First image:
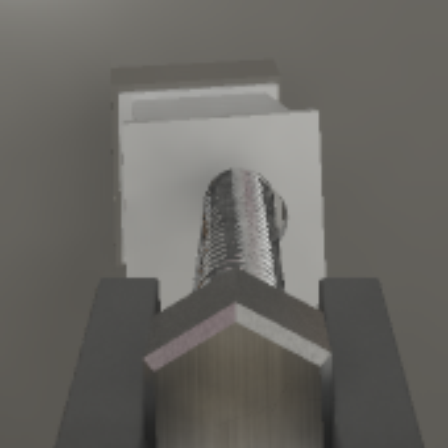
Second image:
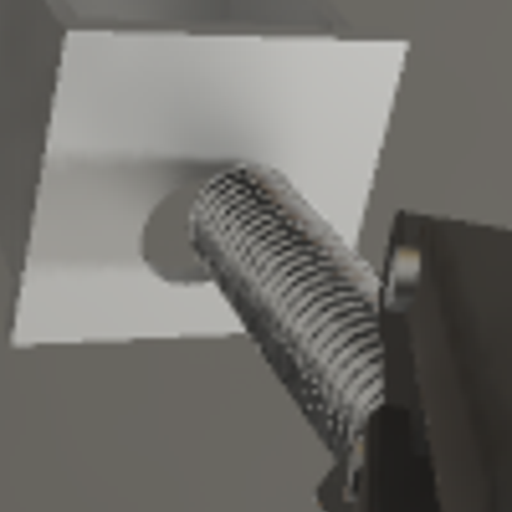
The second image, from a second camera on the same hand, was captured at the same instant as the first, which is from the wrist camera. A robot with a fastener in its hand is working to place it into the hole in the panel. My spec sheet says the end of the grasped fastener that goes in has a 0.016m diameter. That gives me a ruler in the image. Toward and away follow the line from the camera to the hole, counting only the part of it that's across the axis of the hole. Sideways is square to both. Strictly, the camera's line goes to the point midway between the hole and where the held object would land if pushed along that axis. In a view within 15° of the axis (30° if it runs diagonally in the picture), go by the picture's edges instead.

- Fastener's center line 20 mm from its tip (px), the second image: (293, 281)
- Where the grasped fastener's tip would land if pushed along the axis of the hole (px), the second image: (239, 210)
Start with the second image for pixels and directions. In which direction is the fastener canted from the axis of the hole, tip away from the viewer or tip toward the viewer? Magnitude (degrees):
10.1 degrees away
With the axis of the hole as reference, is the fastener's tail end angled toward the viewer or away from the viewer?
Toward
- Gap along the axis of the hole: 1.9 mm
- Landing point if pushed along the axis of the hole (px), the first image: (237, 199)
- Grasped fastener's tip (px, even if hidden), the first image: (238, 201)
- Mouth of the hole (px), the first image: (252, 219)
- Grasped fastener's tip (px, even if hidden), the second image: (244, 218)
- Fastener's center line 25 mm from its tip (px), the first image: (238, 246)
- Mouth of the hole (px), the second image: (200, 233)
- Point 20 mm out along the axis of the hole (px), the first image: (270, 247)
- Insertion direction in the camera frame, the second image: [-0.39, -0.44, 0.81]
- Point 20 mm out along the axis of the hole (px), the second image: (253, 321)
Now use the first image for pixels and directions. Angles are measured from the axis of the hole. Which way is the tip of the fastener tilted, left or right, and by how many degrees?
Right, 10.3 degrees
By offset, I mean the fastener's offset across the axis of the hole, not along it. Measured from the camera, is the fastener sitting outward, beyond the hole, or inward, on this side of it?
Inward
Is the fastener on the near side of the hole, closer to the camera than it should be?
Yes
